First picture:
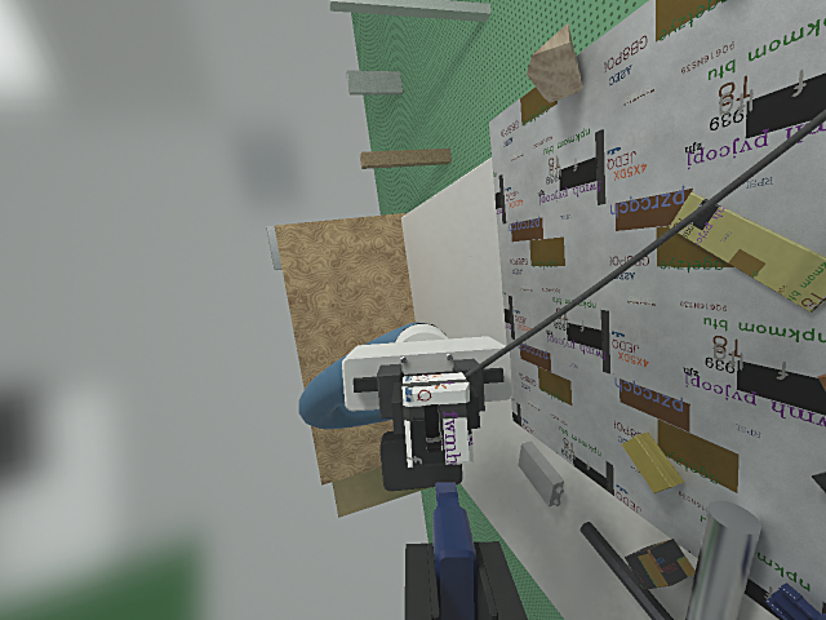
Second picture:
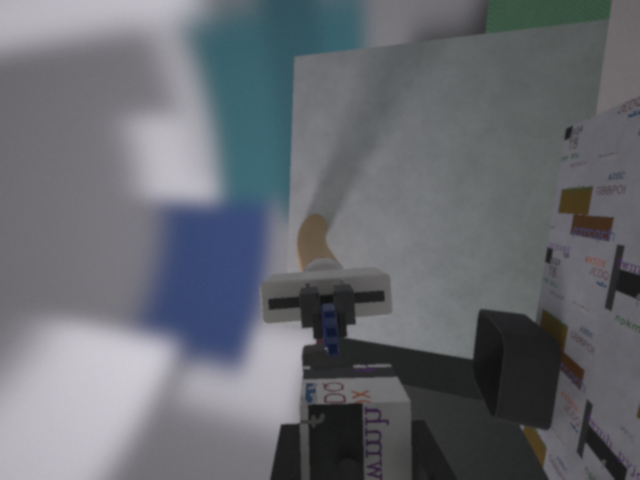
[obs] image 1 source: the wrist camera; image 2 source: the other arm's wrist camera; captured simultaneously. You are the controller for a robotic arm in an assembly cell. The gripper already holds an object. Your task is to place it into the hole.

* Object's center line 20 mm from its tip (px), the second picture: (330, 328)
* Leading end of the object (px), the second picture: (332, 340)
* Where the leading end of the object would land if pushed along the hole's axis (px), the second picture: (340, 398)
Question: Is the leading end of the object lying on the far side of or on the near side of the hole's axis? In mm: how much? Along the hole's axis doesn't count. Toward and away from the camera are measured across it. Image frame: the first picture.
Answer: 5.6 mm to the far side
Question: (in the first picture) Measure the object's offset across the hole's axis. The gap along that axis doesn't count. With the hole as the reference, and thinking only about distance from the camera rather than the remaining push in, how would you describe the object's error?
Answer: Further from the camera than the target
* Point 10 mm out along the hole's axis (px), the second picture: (338, 396)
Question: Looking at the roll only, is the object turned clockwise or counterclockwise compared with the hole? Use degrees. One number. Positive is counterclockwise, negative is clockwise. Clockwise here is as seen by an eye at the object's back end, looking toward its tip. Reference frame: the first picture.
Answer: -2.8
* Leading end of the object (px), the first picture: (446, 512)
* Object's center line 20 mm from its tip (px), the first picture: (451, 559)
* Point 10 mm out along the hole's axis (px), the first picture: (435, 437)
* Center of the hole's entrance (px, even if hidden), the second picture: (340, 412)
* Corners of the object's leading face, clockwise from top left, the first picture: (435, 482), (455, 482), (456, 541), (436, 541)
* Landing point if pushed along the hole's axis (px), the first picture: (434, 440)
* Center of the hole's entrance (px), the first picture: (433, 428)
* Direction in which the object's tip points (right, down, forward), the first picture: [0.02, -0.05, 1.00]
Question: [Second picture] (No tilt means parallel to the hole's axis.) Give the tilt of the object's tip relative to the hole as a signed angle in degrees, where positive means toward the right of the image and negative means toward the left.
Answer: +1.8°
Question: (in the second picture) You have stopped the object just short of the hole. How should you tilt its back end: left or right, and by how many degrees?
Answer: Right, 1.8°
